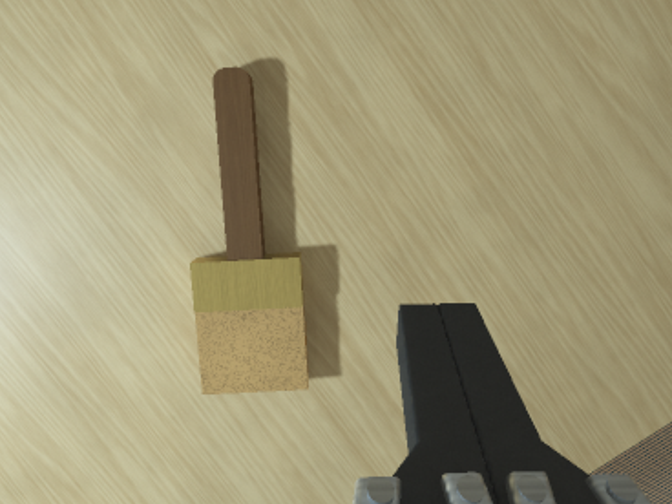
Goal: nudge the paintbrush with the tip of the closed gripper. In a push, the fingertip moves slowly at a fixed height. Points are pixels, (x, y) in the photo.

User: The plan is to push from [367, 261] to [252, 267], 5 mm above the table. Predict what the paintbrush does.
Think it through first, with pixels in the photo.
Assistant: In the photo, it goes mostly left.
The center of mass is at [247, 269].
The push's line passes through the center of mass.
Pushing left, through the center of mass, slides it with almost no turn.
Answer: It slides along with almost no turn.
